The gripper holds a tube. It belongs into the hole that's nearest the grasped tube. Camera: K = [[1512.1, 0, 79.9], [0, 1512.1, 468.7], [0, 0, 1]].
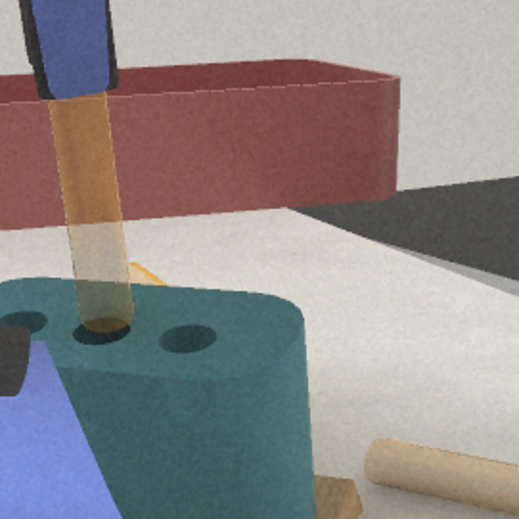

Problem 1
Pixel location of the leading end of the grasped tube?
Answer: [108, 321]

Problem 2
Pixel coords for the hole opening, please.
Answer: [101, 331]

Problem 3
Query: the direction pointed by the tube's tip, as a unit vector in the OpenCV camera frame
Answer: [0.13, 0.84, 0.53]

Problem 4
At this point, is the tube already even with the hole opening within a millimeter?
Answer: Yes

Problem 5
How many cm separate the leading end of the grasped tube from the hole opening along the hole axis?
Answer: 0.02 cm

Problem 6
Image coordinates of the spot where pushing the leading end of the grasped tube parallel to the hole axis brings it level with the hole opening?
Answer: [108, 321]

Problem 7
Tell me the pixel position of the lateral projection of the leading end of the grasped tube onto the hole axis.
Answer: [101, 330]

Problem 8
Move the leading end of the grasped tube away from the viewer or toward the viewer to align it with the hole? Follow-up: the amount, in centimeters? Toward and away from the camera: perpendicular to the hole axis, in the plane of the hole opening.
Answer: 0.27 cm toward

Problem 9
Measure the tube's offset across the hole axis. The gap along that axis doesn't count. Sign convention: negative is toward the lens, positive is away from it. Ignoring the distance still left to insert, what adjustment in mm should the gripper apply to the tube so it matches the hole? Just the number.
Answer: -2.7

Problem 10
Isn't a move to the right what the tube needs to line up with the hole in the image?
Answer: No

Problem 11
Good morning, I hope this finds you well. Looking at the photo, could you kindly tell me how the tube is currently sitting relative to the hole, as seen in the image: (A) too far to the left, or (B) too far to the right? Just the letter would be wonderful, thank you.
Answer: B
